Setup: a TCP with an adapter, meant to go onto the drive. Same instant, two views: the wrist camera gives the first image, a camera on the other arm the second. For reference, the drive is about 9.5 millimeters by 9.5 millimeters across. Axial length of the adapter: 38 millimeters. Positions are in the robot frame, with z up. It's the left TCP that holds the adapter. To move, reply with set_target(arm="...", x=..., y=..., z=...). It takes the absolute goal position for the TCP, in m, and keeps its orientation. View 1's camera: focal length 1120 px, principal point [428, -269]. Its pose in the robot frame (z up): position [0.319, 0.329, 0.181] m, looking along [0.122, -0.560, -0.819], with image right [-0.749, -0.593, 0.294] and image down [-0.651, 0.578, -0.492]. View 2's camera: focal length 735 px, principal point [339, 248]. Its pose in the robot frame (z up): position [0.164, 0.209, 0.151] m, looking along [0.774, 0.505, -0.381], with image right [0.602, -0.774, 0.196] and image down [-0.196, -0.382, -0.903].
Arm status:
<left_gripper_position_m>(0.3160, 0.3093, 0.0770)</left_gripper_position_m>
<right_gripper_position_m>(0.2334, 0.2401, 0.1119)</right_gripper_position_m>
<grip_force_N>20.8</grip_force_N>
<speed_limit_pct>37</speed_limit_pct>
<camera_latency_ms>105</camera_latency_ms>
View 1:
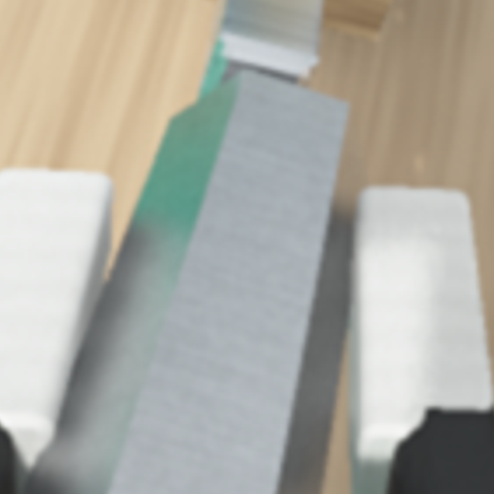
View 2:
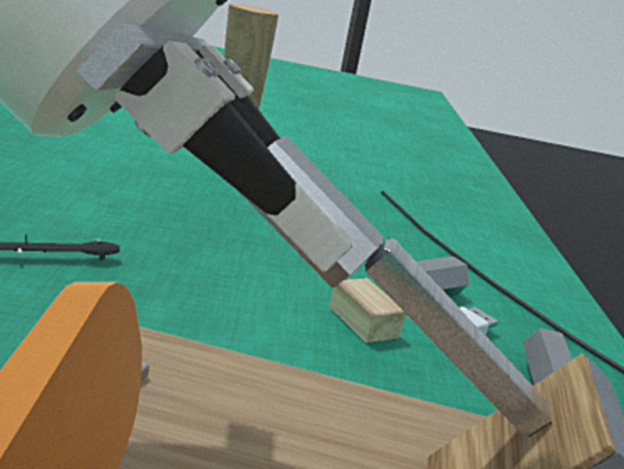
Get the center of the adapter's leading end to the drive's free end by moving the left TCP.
set_target(arm="left", x=0.3205, y=0.3076, z=0.0804)
